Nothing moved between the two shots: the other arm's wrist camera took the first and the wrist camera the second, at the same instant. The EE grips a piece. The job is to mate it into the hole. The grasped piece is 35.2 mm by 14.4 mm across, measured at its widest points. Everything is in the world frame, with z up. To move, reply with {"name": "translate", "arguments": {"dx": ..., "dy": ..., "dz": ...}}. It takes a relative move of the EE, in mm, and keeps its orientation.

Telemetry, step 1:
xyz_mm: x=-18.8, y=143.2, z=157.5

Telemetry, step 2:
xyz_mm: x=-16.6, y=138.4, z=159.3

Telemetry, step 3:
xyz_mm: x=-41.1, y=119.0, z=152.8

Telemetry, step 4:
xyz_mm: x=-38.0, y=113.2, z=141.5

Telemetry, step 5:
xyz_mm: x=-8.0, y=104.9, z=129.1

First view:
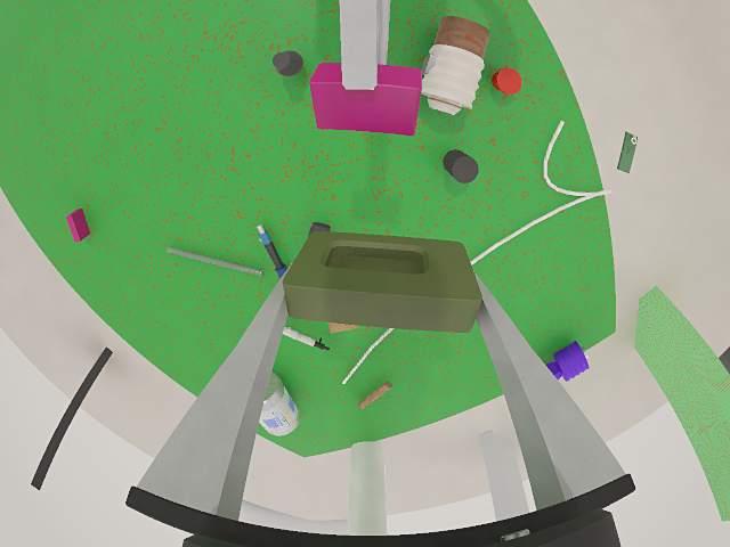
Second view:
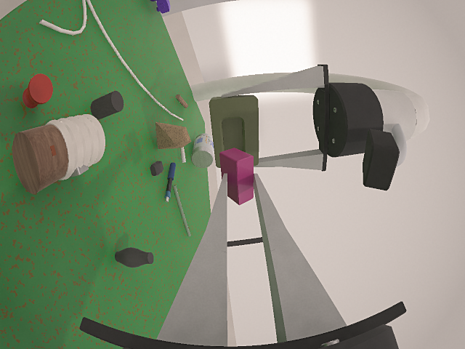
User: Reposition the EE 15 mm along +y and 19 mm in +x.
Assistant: {"name": "translate", "arguments": {"dx": 19.0, "dy": 15.0, "dz": 0.0}}
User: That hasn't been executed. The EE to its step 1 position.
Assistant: {"name": "translate", "arguments": {"dx": -10.8, "dy": 38.3, "dz": 28.4}}
